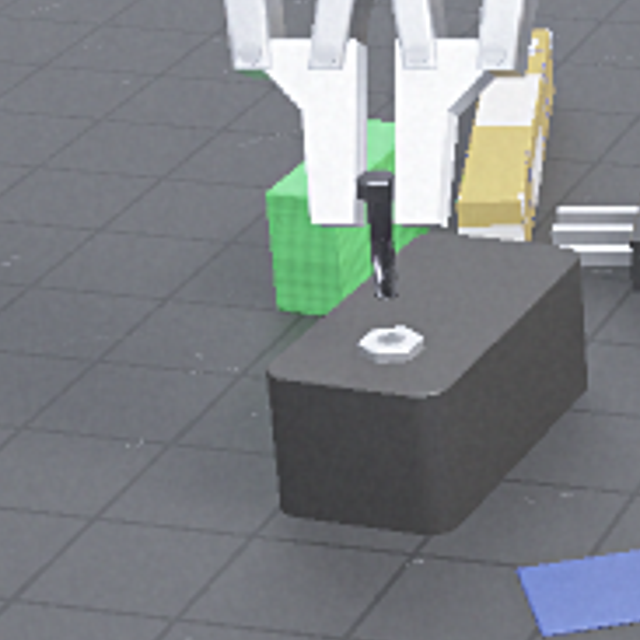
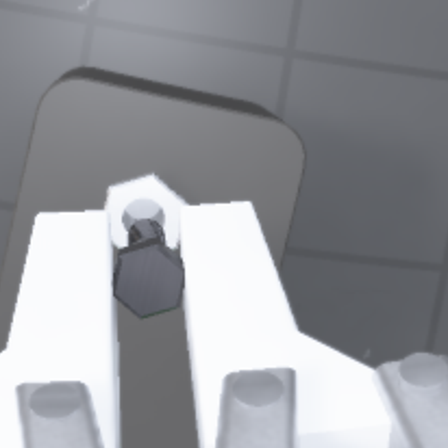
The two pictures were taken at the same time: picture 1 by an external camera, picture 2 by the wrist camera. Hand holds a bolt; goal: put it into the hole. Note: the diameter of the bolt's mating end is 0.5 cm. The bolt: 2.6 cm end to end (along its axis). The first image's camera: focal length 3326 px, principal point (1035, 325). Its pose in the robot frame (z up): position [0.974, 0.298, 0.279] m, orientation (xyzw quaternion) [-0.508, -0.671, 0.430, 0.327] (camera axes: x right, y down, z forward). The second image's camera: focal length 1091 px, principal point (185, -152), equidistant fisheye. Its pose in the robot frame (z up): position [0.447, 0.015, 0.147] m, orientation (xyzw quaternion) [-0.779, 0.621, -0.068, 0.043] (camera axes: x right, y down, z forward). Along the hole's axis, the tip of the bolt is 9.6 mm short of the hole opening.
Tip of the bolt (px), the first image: (386, 294)
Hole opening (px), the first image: (390, 339)
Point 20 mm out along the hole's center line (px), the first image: (382, 248)
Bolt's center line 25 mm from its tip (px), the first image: (376, 180)
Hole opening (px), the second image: (143, 218)
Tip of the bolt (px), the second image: (146, 235)
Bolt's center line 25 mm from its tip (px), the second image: (149, 281)
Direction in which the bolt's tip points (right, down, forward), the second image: [-0.05, 0.15, 0.99]
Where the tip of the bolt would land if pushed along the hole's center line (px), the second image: (145, 222)
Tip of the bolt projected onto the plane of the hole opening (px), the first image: (390, 338)
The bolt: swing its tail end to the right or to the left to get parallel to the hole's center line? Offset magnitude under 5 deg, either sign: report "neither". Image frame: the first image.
neither
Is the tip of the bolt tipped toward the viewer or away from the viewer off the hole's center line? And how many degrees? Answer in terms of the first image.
0.0 deg
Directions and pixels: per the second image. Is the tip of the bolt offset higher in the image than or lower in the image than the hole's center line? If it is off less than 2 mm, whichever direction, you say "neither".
neither
